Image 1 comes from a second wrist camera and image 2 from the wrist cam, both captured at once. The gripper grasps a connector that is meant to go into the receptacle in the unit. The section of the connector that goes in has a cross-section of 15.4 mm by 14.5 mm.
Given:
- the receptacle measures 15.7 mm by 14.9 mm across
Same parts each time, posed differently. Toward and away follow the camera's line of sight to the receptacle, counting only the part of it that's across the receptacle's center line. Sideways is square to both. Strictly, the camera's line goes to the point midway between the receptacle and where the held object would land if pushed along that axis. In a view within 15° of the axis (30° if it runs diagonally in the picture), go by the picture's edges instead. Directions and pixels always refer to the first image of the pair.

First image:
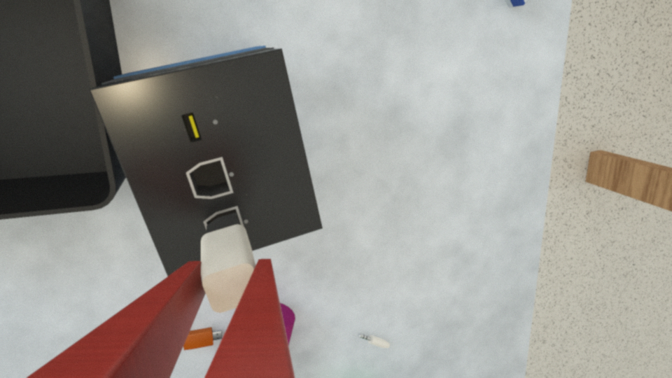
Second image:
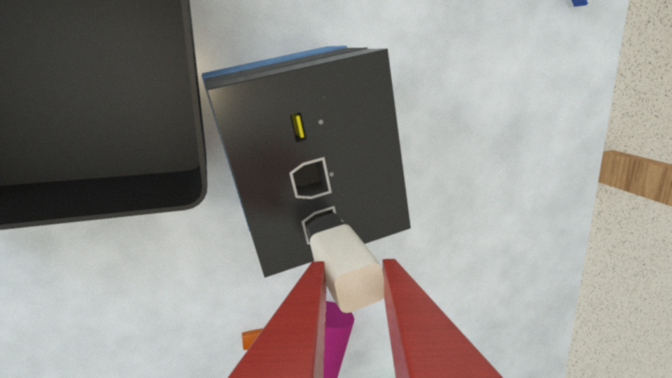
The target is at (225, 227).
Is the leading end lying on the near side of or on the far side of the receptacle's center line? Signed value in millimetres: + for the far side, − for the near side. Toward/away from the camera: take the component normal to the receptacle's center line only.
0
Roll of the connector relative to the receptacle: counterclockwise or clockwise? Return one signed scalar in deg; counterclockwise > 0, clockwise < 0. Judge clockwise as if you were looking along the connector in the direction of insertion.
0
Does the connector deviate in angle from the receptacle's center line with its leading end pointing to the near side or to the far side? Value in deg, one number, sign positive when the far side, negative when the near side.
0
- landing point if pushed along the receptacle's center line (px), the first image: (224, 227)
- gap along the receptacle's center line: 4 mm

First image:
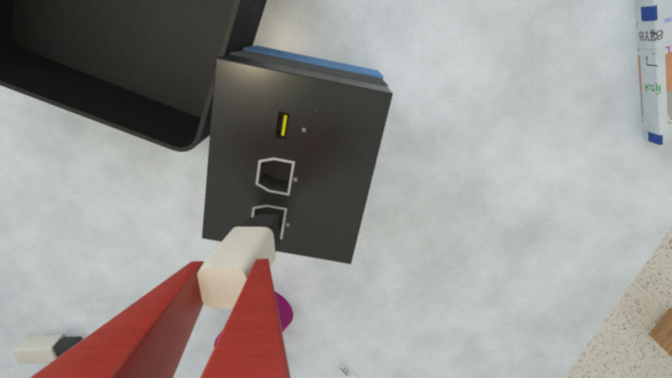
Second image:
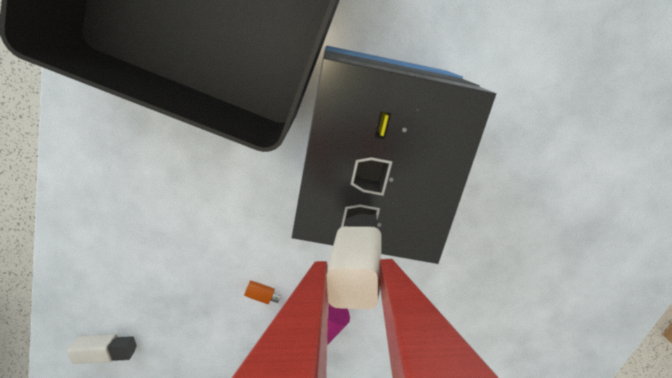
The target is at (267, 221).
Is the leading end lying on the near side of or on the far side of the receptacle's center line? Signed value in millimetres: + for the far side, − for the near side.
-2
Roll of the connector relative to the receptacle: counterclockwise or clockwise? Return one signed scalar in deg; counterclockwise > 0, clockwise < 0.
14
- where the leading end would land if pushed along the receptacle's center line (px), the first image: (268, 218)
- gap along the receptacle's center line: 12 mm

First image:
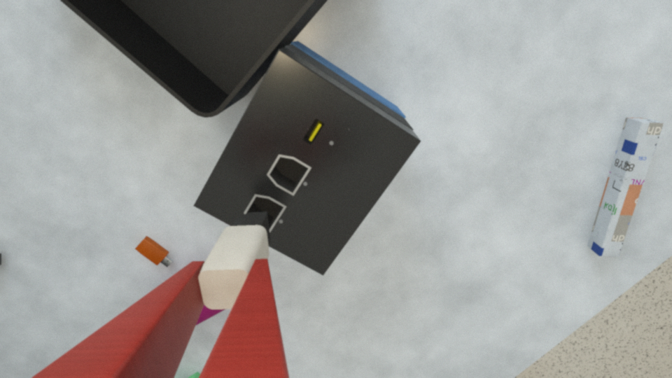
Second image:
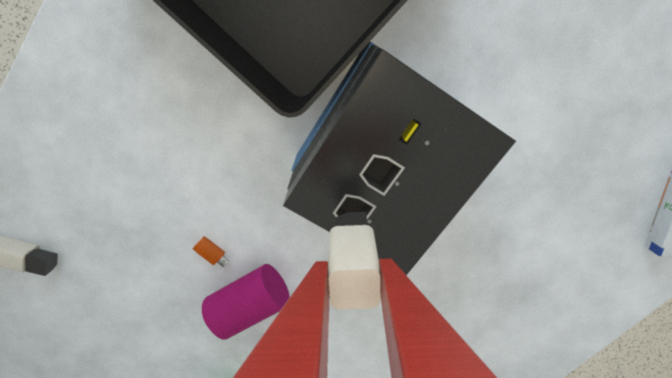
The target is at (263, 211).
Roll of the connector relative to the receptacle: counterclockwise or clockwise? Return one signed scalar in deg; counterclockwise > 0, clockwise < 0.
35
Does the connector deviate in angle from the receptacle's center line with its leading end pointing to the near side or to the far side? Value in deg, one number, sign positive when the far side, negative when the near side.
0
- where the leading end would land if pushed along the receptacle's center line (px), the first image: (260, 211)
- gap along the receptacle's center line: 18 mm

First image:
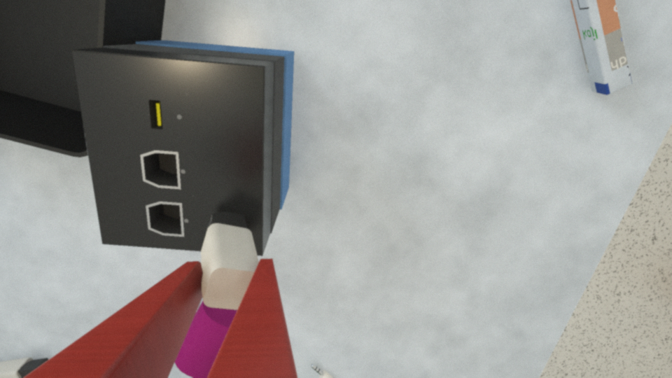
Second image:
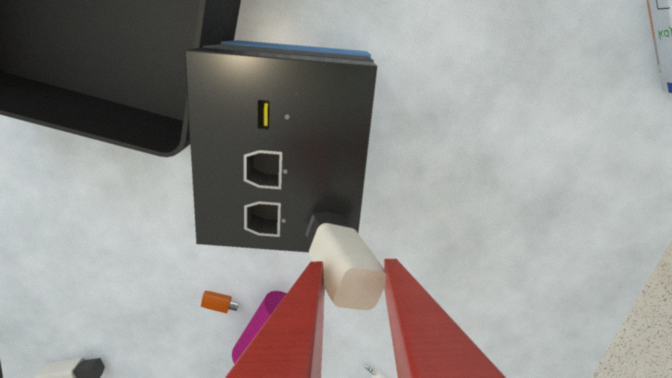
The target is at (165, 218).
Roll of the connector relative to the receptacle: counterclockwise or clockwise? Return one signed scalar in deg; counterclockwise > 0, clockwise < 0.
-16
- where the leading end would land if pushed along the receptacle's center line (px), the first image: (226, 223)
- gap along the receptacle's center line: 3 mm

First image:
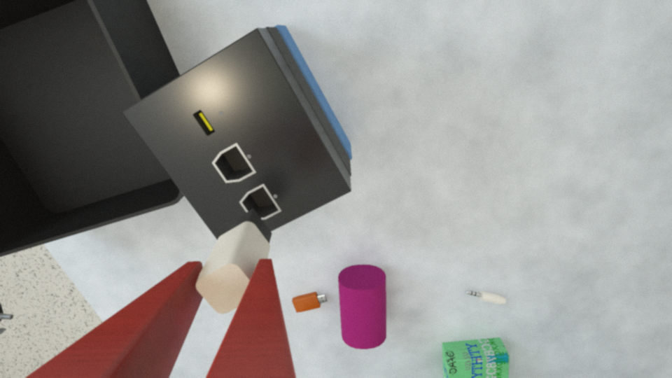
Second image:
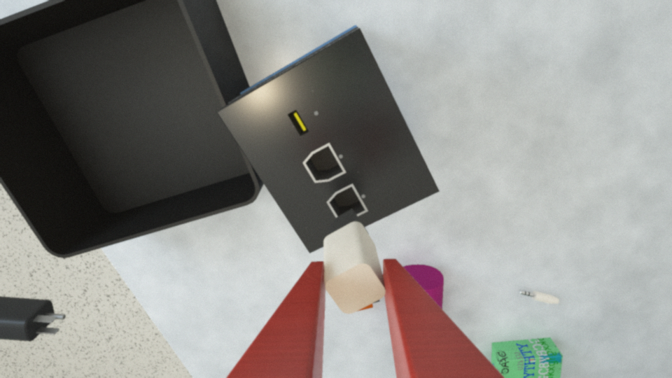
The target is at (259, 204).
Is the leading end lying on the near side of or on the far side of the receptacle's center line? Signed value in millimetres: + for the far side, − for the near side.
1
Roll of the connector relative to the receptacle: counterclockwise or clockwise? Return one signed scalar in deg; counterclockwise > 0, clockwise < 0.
2
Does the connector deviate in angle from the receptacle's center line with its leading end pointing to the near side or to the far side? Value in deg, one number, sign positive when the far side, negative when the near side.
2
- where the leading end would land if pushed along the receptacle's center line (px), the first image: (259, 207)
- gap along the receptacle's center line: 24 mm
